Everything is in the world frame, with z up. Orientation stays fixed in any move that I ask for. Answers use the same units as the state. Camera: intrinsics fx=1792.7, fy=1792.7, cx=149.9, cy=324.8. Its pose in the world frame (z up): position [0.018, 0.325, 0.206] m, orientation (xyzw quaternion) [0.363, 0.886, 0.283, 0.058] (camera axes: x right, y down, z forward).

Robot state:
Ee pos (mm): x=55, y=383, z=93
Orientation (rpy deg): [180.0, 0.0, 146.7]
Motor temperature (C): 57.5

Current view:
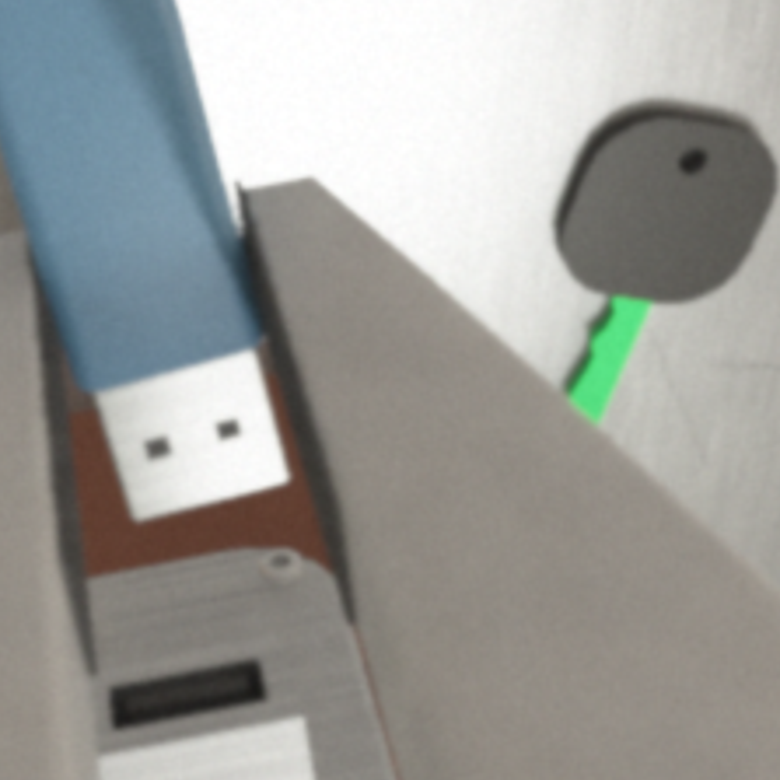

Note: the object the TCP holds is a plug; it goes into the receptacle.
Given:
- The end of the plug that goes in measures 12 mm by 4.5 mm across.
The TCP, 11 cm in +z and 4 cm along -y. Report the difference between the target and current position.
x=0, y=-40, z=110
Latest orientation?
[180.0, 0.0, 146.7]
